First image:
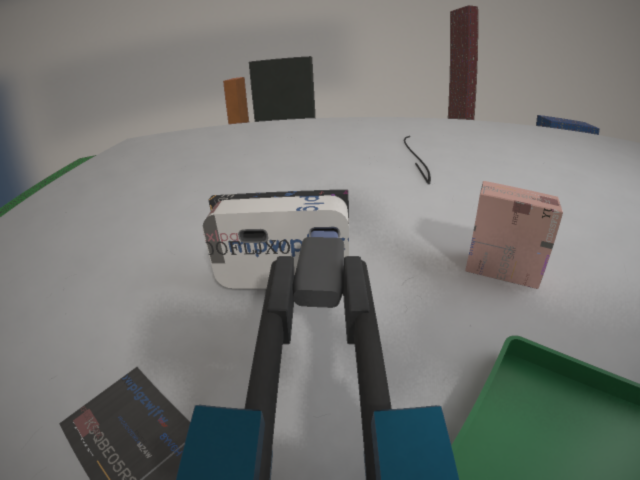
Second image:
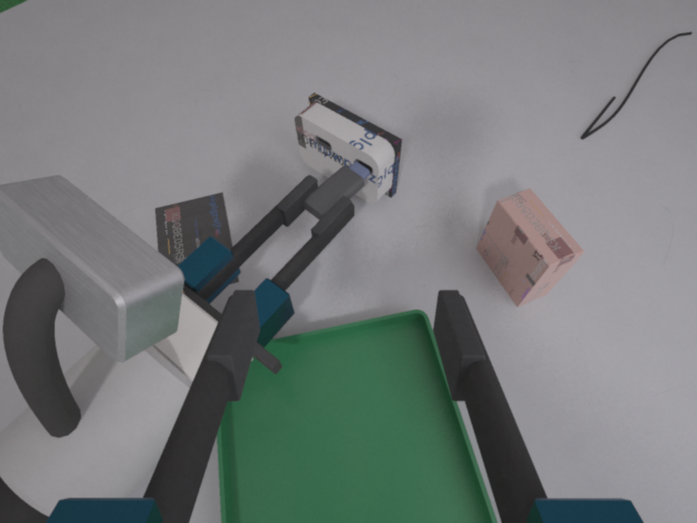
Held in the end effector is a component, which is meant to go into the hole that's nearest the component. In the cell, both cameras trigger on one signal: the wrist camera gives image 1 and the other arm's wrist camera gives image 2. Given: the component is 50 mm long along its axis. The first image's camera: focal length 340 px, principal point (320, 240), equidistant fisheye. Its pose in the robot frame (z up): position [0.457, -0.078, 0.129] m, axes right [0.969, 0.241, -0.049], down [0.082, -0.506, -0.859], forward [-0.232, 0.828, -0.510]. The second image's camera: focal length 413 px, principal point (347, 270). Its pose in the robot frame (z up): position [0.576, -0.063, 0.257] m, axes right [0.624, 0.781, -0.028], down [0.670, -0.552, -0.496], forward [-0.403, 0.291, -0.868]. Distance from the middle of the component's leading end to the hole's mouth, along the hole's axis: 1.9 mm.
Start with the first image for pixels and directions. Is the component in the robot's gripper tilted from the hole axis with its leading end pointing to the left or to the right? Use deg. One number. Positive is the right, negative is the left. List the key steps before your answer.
Leading end at (324, 236)
50 mm back along its center line: (316, 298)
If it were straight, that would be at (321, 300)
The difference has a component of 4.8 px to the left
At about 2.54 px/mm, that's 4.8 / 2.54 = 1.9 mm
Its rear end leans asin(1.9 / 50) = 2° that way, so its leading end points to the right
Answer: 2
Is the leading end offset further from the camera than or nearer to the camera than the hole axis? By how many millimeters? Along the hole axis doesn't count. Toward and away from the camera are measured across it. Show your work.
The first image: leading end at (324, 236), hole at (324, 234)
The second image: leading end at (362, 168), hole at (364, 166)
Let g be the gap along the axis, d the offset away from the first image's camera, and s the offset to the right in the first image
s ≈ 0.0 mm
In the first image it looks 1.1 mm out along the axis: 0.5 g + 0.87 d = 1.1
In the second image it looks 1.7 mm out along the axis: 0.84 g + 0.49 d - 0.24 s = 1.7
Solving: g = 1.9 mm, d = 0.2 mm
Answer: Further, 0.2 mm
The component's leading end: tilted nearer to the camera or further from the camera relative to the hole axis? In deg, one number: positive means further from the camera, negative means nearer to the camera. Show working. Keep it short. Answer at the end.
If it were straight, the component would be seen about 30° from end-on
It's seen about 30° from end-on
Its rear end leans 30 - 30 = 0°
Answer: 0
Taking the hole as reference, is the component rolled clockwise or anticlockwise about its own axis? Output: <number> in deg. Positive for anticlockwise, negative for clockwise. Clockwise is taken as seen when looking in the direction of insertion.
-3
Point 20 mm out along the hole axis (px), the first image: (323, 255)
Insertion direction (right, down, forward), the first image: [0.03, -0.51, 0.86]
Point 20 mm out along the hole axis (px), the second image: (346, 184)
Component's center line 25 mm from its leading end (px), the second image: (338, 189)
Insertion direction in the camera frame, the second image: [0.63, -0.68, 0.37]
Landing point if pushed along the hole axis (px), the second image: (364, 166)
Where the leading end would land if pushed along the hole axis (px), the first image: (324, 234)
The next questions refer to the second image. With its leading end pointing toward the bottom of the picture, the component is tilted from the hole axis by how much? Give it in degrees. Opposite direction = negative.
2
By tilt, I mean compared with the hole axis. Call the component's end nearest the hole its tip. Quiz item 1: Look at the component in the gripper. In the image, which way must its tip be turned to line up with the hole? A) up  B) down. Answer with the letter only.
A
